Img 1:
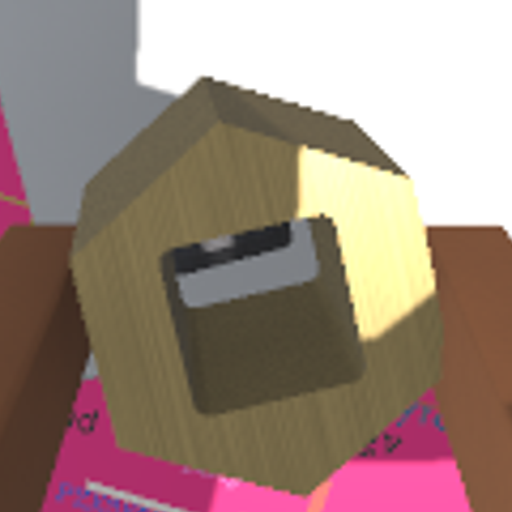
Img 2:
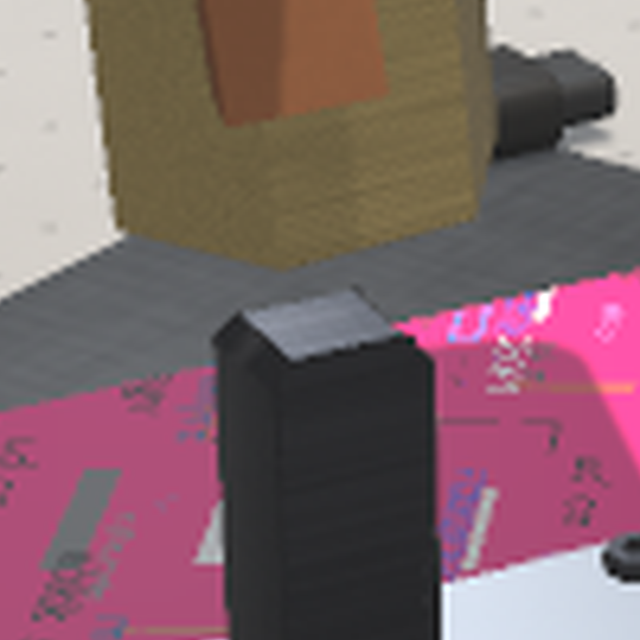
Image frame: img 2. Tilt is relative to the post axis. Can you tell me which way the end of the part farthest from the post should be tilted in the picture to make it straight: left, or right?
Right
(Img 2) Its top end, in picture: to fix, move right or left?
right
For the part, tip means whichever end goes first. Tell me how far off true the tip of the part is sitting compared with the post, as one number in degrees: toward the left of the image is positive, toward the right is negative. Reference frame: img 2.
-4°
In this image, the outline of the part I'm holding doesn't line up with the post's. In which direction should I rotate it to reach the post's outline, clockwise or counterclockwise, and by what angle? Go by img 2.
Counterclockwise, 2°.
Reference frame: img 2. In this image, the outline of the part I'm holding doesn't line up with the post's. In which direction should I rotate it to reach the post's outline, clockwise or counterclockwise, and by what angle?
Counterclockwise, 2°.
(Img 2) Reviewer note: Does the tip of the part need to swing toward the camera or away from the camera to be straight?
The tip needs to swing 2° toward the camera.
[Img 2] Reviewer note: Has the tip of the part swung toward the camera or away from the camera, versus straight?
The tip has swung 2° away from the camera.
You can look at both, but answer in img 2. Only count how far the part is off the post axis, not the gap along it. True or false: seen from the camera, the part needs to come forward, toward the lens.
False
